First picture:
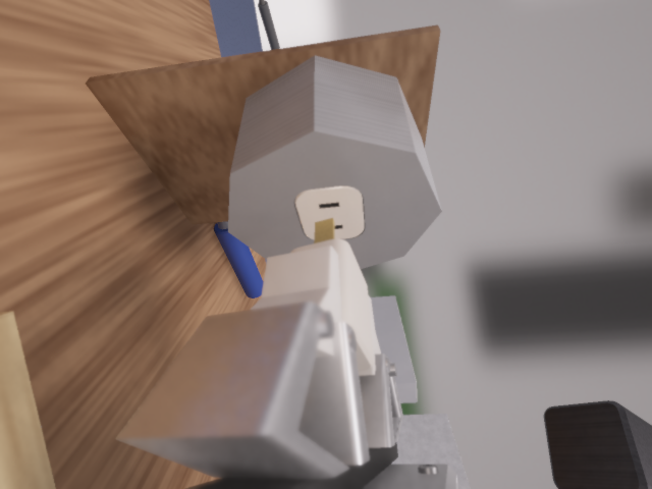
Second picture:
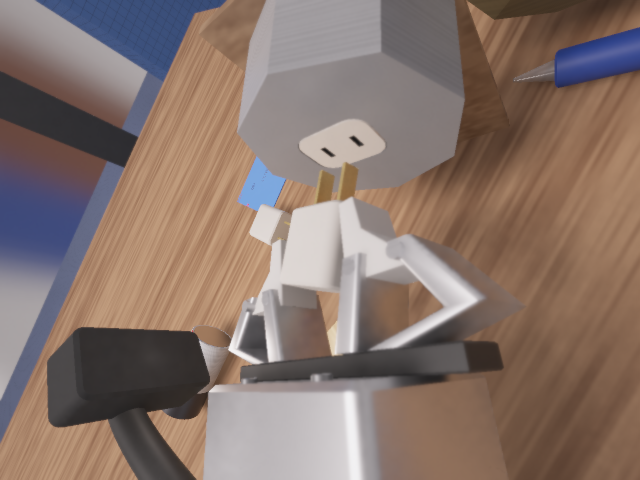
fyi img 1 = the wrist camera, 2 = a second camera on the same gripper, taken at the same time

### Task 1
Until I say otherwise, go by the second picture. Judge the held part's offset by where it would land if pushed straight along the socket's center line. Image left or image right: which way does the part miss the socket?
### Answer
Image left
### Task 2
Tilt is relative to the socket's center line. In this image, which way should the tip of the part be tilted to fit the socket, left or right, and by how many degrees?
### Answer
Left, 7 degrees
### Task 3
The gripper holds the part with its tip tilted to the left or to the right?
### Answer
The tip is tilted to the right.
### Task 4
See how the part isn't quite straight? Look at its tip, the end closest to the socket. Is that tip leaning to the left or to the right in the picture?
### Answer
Right
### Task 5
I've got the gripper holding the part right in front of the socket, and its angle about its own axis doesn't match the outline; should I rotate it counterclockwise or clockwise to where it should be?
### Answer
Rotate it 12° clockwise.
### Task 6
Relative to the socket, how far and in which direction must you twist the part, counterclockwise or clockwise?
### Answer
Twist it 12° clockwise.
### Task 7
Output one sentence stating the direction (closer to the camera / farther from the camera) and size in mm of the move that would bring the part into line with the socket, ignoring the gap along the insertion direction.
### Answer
Move it 1.0 mm closer to the camera.
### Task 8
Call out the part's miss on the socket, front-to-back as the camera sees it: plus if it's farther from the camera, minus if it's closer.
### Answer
+1.0 mm
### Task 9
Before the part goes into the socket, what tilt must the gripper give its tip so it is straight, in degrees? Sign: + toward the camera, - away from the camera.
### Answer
-6°
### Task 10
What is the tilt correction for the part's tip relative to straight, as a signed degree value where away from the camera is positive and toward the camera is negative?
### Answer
+6°
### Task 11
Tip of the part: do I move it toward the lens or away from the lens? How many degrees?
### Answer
Away from the lens, 6°
